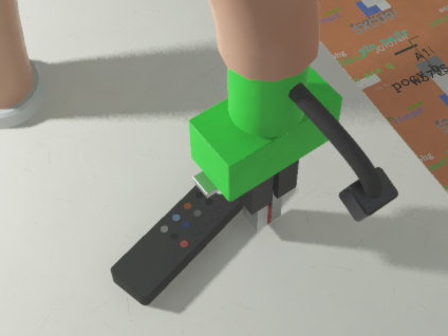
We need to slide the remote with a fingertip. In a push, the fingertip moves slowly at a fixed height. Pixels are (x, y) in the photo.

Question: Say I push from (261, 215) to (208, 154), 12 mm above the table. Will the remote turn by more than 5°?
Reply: Yes.
